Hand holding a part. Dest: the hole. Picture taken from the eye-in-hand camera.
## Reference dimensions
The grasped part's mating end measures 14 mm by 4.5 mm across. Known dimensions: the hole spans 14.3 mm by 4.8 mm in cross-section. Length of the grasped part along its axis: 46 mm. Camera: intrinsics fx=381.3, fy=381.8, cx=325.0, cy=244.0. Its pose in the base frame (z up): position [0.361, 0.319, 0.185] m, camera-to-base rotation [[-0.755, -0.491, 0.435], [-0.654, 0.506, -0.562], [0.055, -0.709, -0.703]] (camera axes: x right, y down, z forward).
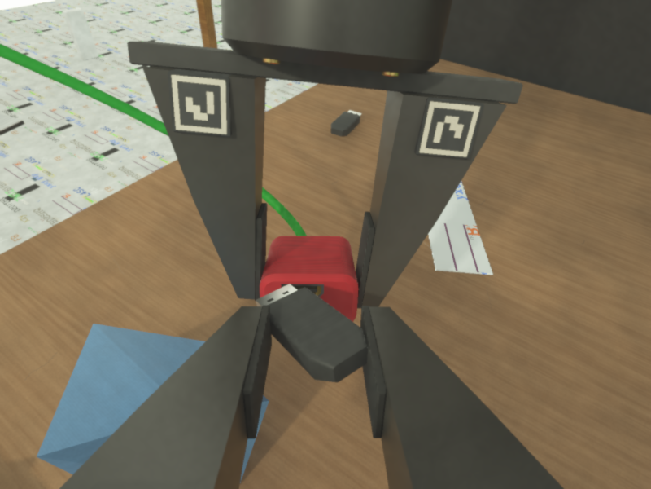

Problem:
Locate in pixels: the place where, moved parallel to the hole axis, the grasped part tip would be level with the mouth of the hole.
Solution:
[275, 289]
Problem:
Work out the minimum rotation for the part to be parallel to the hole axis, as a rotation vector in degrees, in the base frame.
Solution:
[-11, 6, -31]
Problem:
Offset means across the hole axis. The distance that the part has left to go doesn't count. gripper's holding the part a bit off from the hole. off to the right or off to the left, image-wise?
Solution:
to the left
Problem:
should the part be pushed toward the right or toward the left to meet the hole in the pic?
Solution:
toward the right
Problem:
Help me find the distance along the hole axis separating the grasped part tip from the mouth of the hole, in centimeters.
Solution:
0.48
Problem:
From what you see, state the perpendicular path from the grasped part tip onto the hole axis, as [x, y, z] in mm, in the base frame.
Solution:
[-7.8, -6.6, -0.3]
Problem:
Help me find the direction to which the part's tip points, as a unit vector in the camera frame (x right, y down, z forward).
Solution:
[-0.57, -0.30, 0.77]
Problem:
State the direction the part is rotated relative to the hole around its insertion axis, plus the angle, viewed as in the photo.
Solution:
counterclockwise, 10°
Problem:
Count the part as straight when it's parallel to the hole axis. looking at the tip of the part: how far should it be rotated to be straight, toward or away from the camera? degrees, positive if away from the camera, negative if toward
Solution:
-9°
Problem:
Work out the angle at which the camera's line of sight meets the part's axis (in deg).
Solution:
38
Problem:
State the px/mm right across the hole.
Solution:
2.7
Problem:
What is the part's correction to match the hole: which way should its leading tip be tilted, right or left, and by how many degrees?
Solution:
Right, 33 degrees
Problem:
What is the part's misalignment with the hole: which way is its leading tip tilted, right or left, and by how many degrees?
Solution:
Left, 33 degrees
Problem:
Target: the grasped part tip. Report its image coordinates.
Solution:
[273, 296]
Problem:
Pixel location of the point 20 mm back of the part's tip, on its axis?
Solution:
[302, 321]
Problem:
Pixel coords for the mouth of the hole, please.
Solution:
[302, 291]
